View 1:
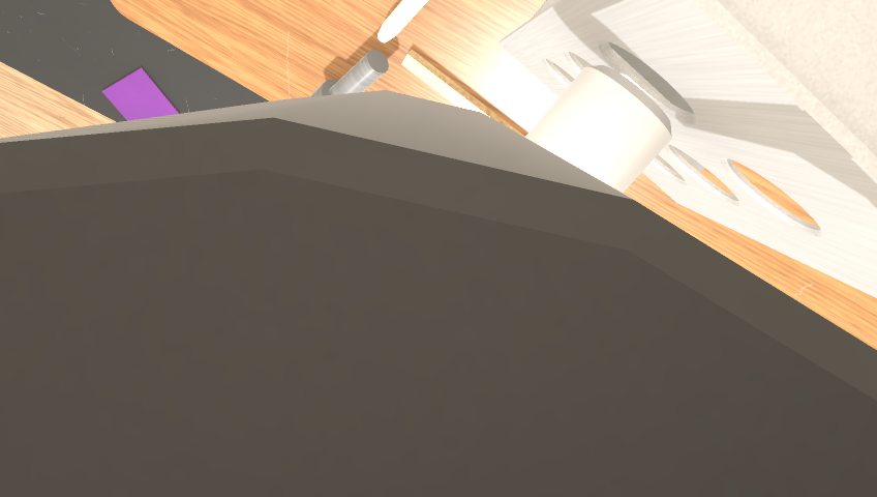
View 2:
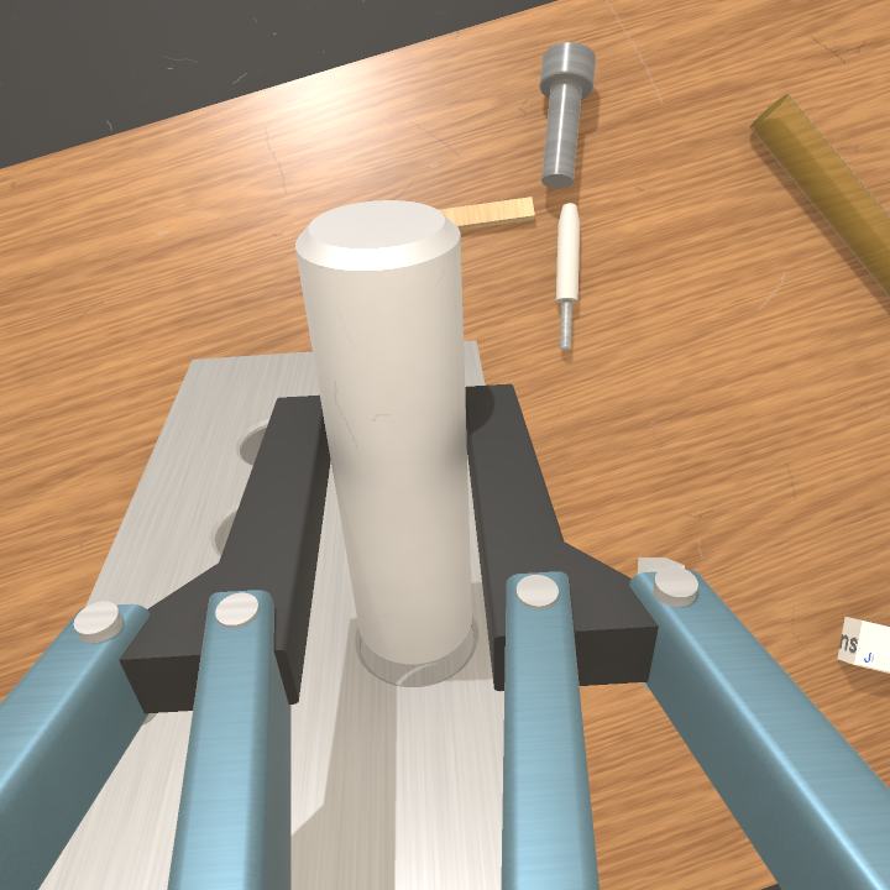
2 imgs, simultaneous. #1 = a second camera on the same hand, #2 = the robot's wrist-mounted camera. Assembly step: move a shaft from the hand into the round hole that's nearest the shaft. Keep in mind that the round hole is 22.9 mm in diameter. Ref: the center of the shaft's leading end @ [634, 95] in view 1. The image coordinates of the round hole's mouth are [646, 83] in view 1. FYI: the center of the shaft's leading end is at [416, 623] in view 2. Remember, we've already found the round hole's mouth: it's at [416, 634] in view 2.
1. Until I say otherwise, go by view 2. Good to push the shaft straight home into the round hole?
Yes. It's lined up and straight, so push it straight in.
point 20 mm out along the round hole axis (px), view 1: [577, 161]
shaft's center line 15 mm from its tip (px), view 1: [582, 154]
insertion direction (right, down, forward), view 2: [0.04, 0.81, 0.59]
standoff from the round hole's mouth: 3.3 mm
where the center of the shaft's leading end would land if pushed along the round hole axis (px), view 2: [417, 634]
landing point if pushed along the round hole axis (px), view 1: [645, 82]
